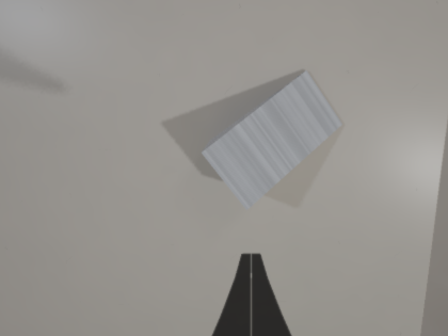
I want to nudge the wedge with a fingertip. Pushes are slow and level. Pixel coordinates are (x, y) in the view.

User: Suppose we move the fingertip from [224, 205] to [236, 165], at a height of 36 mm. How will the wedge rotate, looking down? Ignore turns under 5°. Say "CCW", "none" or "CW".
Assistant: CW
